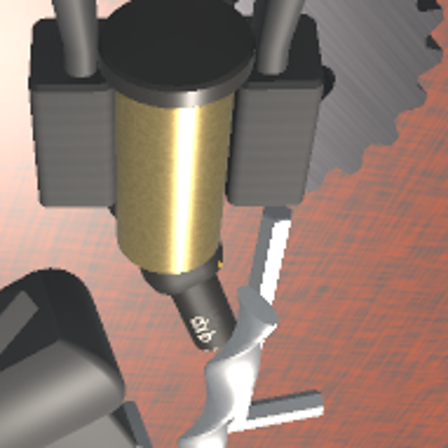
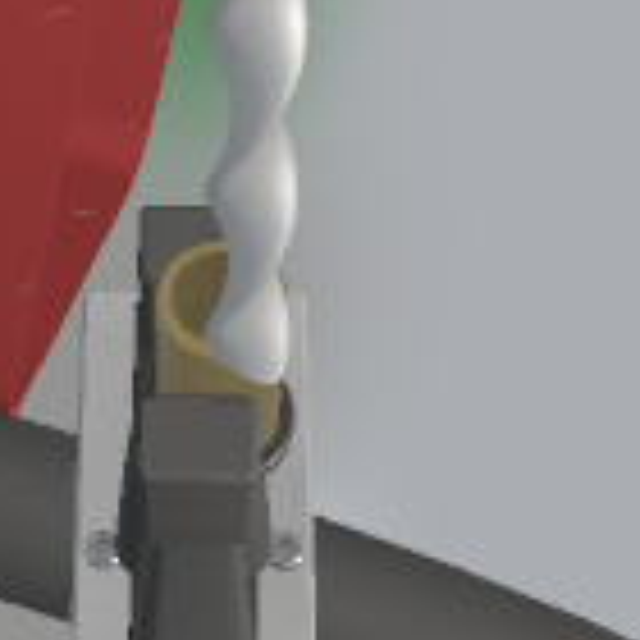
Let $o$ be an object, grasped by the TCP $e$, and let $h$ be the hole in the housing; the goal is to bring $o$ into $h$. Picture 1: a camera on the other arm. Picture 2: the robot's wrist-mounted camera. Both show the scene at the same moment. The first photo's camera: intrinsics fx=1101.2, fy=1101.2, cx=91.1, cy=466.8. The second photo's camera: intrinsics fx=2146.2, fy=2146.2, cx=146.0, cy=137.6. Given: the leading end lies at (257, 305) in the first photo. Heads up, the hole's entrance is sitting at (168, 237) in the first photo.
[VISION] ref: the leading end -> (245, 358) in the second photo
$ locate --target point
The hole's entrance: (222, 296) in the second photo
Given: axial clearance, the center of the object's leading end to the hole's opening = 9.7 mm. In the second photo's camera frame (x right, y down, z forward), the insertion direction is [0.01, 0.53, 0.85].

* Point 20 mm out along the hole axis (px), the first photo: (163, 350)
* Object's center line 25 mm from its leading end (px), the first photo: (209, 424)
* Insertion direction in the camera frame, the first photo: [-0.03, -0.54, -0.84]
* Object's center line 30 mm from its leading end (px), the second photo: (253, 102)
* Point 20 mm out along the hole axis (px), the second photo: (226, 176)
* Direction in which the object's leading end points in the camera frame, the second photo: [0.02, 0.67, 0.75]
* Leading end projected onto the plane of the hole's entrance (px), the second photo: (242, 410)
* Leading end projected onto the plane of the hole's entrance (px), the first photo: (266, 247)

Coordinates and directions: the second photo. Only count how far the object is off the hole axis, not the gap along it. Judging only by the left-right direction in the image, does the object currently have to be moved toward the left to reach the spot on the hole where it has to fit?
Yes

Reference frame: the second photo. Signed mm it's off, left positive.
-2.1 mm

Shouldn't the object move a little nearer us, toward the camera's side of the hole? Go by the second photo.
No

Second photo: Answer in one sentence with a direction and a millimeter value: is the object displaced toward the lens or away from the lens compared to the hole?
It is displaced 10.6 mm toward the lens.

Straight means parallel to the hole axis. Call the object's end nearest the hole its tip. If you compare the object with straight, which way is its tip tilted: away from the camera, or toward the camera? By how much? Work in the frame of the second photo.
Toward the camera, 9.5 degrees

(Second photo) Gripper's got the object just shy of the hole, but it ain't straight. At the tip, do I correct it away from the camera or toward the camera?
Away

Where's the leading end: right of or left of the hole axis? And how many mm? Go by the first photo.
Right, 10.8 mm

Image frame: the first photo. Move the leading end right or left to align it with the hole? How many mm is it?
Left, 10.8 mm
